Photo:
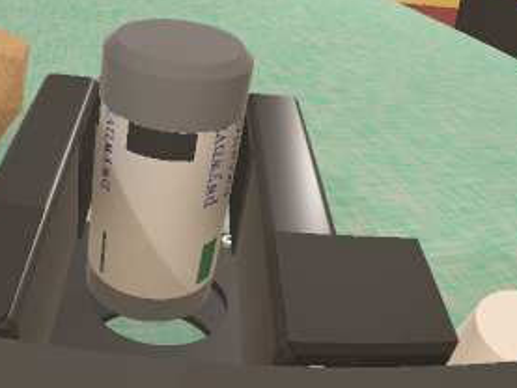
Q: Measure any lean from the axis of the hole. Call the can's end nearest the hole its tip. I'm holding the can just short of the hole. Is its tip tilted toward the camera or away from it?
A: Away from the camera.
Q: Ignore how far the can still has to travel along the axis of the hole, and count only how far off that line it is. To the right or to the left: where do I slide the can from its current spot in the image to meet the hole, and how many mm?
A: To the right, 2.9 mm
